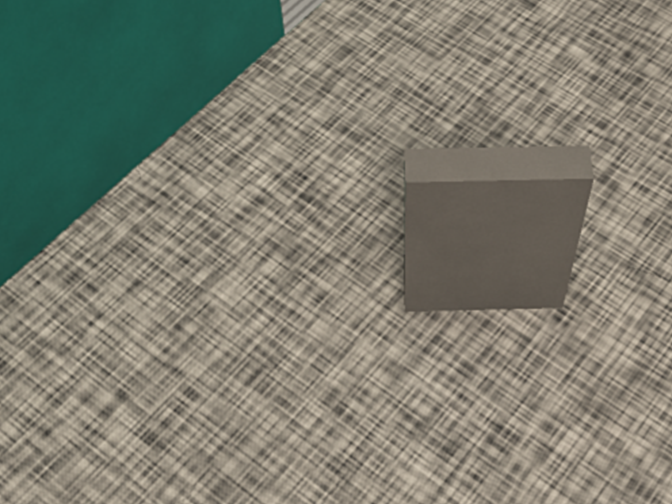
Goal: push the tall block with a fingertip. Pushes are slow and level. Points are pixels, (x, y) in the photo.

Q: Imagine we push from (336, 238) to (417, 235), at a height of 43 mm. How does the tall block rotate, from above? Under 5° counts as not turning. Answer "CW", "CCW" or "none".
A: none
